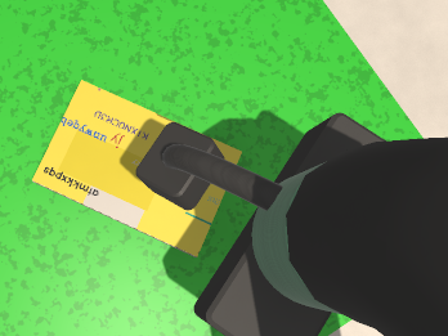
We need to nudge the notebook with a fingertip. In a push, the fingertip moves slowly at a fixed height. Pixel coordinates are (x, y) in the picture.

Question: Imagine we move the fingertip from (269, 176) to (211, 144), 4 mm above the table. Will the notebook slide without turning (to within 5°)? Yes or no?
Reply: No
